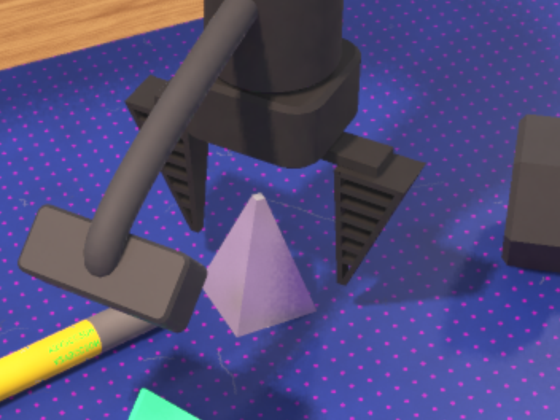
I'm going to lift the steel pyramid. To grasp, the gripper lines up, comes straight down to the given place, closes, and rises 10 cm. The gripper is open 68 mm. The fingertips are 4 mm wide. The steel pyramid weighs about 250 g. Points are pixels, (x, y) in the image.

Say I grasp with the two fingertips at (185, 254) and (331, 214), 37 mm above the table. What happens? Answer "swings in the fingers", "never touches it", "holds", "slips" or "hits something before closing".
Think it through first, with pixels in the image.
Way in: clear.
The fingers overlap it by 21 mm from their tips.
Width at the pads: 16 mm
Once gripped, the pads press on it about 15° from head-on.
Weight: about 250 g
Center of mass: (257, 269), 0 mm horizontally from the middle of where it's gripped
The pads can hold that.
Answer: holds
